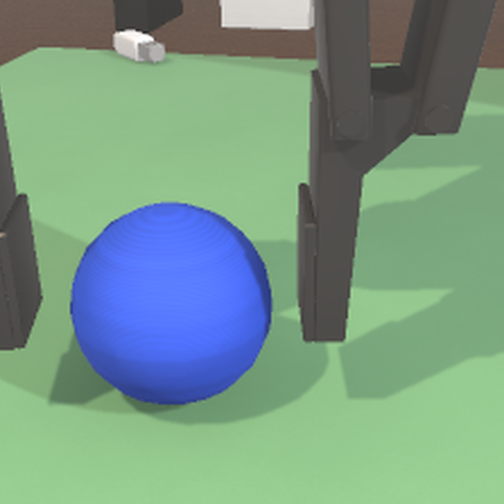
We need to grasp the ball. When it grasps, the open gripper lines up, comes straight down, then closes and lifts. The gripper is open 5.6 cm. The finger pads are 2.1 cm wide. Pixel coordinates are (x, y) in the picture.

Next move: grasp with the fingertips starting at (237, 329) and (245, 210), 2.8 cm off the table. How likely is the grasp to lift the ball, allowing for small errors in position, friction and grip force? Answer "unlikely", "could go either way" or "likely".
could go either way
